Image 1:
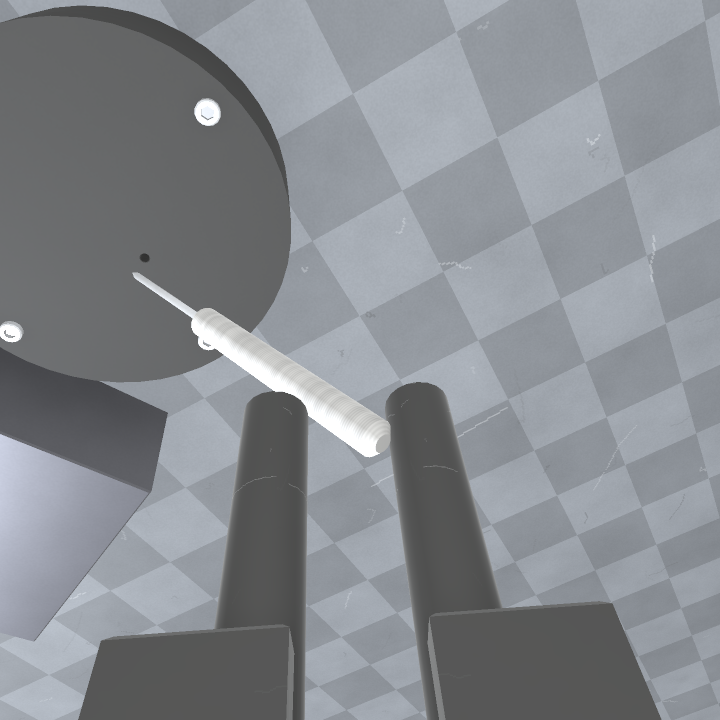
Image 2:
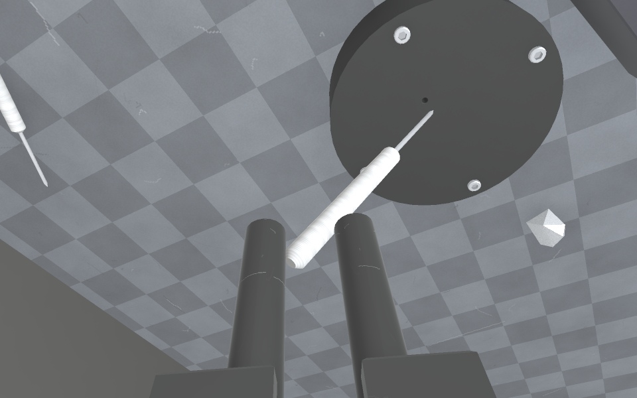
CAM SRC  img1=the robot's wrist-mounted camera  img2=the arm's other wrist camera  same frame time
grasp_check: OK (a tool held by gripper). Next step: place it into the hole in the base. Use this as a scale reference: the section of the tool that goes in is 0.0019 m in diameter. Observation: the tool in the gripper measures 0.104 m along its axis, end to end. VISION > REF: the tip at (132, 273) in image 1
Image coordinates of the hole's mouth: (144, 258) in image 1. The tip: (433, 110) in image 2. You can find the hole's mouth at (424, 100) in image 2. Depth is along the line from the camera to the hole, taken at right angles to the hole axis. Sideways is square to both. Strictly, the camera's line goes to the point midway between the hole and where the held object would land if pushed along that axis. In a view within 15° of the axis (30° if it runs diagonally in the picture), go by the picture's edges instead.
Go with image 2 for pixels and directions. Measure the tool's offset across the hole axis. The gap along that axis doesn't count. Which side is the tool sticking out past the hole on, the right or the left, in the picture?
right
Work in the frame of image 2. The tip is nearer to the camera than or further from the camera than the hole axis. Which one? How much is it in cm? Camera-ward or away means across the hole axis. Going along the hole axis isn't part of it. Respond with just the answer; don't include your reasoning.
further, 0.09 cm
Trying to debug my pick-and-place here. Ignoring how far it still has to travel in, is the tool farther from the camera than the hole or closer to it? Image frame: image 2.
Farther
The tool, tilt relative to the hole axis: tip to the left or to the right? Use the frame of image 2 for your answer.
right
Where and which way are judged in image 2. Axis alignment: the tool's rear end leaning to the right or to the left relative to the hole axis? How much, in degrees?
left, 30°
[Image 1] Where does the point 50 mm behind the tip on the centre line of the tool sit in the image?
(224, 335)
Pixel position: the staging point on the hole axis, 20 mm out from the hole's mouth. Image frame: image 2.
(434, 121)
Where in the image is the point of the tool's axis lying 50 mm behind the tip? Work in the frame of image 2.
(380, 167)
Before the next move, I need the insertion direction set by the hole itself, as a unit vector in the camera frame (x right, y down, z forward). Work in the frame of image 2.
[0.01, -0.63, 0.78]
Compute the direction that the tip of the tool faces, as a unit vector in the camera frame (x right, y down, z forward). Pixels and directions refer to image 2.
[0.57, -0.55, 0.61]
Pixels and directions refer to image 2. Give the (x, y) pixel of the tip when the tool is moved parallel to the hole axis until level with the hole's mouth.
(428, 100)
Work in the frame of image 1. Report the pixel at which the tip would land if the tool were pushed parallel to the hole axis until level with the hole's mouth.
(138, 258)
